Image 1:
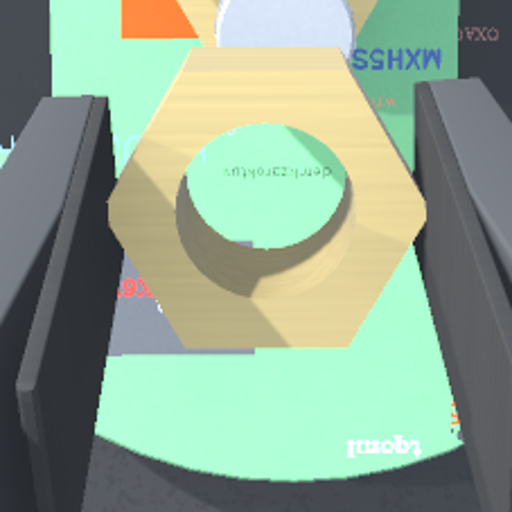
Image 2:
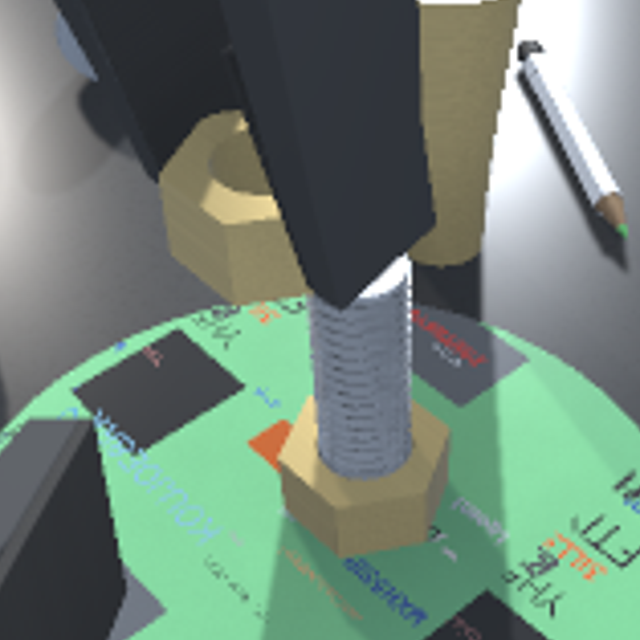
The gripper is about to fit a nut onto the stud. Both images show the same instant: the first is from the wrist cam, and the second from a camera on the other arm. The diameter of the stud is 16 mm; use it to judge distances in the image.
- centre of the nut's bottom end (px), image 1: (266, 171)
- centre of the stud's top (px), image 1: (285, 36)
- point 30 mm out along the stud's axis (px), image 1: (296, 89)
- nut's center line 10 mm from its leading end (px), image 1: (266, 200)
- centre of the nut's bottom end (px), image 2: (277, 239)
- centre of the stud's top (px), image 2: (357, 265)
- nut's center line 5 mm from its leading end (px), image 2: (274, 210)
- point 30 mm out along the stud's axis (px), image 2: (352, 91)
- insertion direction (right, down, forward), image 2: [-0.04, 0.74, 0.67]
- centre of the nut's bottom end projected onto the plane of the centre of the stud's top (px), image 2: (282, 295)
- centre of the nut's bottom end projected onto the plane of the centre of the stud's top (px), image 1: (265, 146)

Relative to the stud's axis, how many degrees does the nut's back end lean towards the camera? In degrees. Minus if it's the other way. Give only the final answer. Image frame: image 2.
-1

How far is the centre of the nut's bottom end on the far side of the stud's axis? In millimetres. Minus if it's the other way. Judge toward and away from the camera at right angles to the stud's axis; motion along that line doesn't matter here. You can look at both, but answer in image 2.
-6

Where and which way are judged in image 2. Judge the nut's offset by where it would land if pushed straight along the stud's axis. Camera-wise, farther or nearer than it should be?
Nearer
